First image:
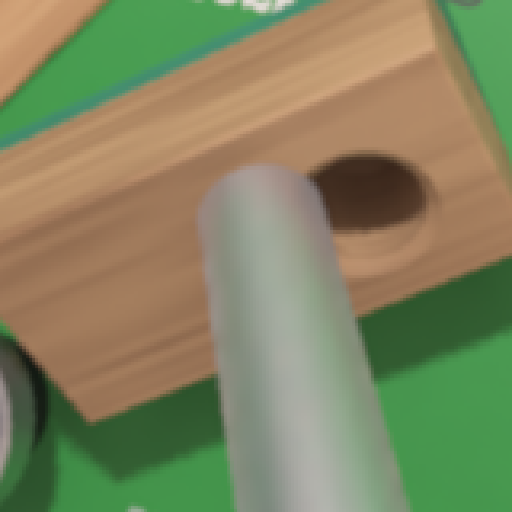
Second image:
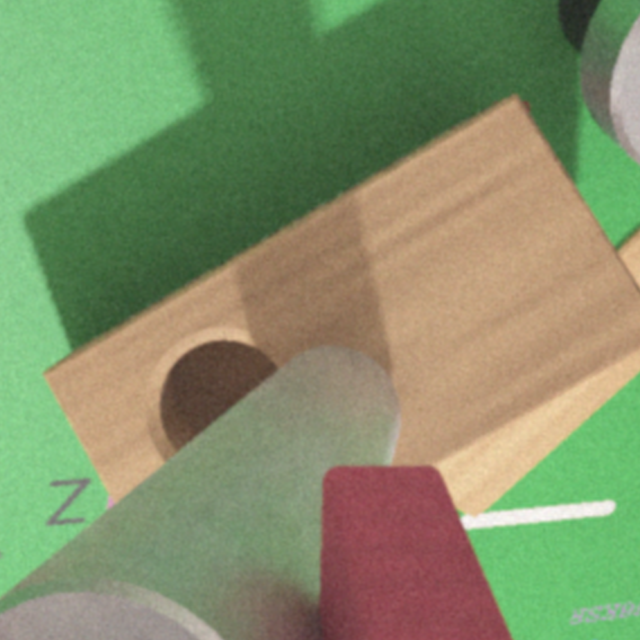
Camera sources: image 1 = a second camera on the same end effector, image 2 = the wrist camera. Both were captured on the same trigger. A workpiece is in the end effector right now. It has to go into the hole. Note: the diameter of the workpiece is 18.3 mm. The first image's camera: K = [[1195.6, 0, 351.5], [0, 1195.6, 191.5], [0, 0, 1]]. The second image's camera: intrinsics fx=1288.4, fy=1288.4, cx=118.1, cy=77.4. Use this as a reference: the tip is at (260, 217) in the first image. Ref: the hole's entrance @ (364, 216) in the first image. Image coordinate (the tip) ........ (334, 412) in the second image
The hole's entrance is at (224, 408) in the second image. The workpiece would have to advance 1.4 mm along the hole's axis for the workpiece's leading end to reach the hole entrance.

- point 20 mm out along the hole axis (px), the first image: (373, 302)
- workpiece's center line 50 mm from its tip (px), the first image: (315, 481)
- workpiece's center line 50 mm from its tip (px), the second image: (288, 481)
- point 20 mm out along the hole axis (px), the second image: (218, 433)
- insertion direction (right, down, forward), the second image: [0.12, 0.10, 0.99]
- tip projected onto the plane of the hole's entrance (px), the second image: (333, 410)
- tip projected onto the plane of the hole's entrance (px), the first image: (261, 211)
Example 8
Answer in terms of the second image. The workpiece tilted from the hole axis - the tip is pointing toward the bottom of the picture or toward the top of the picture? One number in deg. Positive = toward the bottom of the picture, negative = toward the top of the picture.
1
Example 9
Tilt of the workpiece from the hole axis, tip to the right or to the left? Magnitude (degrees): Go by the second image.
right, 8 deg
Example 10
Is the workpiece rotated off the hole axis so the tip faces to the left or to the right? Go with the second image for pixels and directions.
right
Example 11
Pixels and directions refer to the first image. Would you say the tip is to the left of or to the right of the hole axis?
left
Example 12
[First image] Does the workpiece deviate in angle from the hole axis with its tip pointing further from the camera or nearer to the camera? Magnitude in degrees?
nearer, 1 deg
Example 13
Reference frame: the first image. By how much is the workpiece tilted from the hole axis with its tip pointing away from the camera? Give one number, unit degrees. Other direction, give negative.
-1
